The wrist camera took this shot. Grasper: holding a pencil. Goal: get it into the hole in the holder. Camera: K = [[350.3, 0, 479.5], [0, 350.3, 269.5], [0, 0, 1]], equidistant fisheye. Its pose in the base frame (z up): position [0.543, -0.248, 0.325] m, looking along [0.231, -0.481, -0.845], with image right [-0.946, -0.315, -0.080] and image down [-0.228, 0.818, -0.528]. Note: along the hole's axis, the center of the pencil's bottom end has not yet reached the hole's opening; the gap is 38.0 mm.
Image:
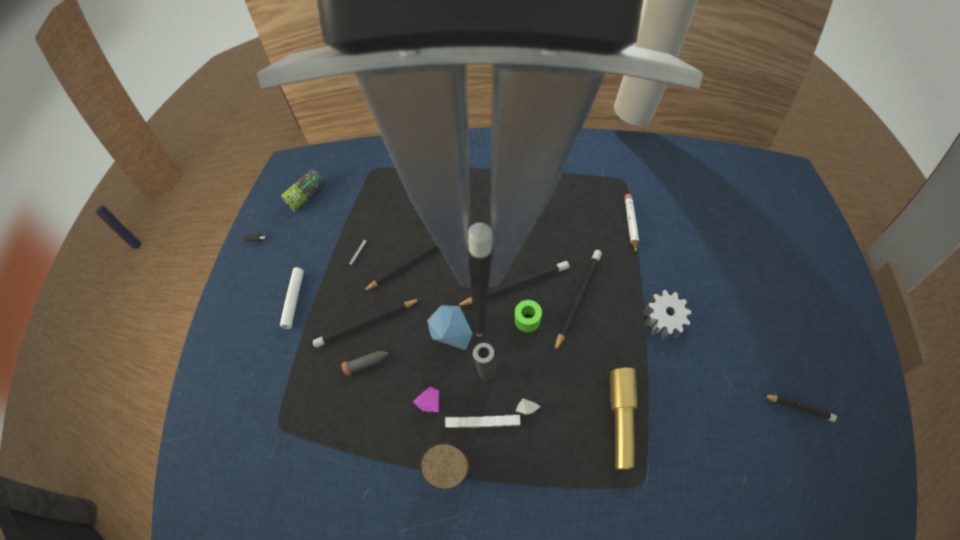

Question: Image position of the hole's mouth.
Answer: (483, 352)
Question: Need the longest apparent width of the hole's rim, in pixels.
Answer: 12
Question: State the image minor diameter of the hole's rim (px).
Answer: 11
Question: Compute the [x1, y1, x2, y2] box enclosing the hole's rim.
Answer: [477, 346, 489, 358]
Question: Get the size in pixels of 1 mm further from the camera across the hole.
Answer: 1.2
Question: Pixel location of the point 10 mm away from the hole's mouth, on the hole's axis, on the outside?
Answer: (482, 348)
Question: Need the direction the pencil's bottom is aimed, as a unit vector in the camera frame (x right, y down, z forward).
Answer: [0.00, 0.47, 0.88]
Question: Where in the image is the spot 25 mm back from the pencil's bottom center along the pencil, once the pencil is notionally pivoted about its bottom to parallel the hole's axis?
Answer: (476, 322)
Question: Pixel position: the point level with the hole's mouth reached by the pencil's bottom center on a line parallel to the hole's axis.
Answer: (483, 353)
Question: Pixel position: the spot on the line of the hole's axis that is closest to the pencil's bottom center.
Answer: (479, 335)
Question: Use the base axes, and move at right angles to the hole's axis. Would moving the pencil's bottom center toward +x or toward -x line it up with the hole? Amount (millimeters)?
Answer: 0.2 mm +x
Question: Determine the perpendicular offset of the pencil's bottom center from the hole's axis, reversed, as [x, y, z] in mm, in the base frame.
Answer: [0.2, -0.9, 0.0]
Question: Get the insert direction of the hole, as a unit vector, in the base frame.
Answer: [0.00, 0.00, -1.00]
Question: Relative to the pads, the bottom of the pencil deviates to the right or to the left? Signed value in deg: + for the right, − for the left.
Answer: -0.2
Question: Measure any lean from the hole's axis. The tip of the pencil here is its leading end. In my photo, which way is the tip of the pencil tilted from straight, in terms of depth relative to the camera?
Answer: Away from the camera
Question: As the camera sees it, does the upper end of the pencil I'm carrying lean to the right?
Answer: Yes
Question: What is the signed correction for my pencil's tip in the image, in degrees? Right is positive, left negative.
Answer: 3.8°
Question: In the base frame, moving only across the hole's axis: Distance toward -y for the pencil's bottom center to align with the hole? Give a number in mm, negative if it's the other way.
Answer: +0.9
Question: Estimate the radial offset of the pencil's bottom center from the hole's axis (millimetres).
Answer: 0.9
